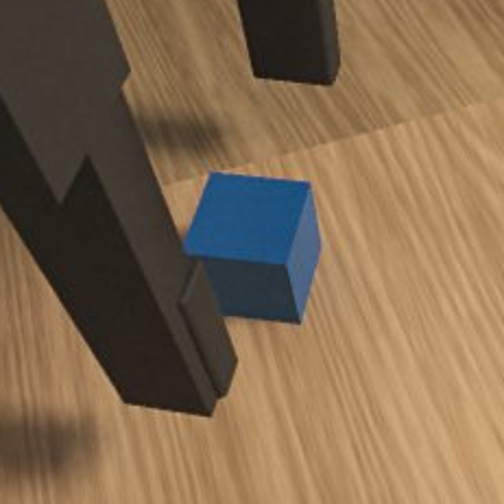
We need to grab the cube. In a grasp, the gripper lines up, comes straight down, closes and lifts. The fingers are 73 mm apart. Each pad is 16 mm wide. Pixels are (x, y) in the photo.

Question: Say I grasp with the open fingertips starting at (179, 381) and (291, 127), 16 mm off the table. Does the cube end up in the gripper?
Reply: Yes.
